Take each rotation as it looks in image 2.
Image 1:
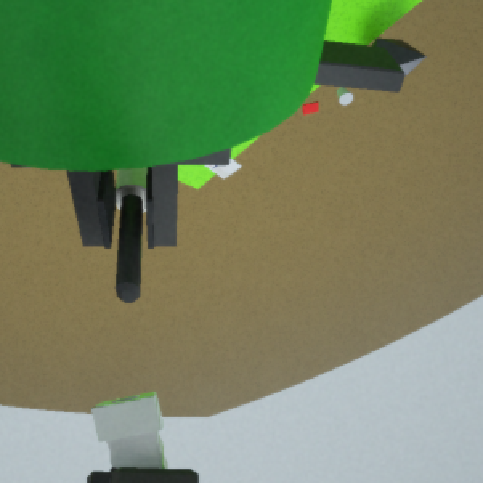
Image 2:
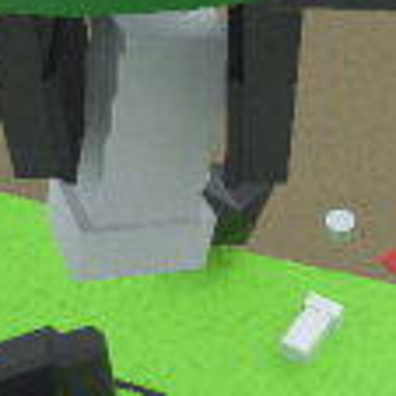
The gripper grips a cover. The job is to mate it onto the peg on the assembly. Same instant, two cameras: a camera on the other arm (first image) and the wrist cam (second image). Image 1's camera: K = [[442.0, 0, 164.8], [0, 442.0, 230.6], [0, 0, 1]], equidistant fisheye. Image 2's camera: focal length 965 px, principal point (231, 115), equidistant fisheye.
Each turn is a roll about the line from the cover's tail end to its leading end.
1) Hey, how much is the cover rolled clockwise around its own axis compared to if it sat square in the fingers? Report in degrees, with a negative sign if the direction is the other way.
-25
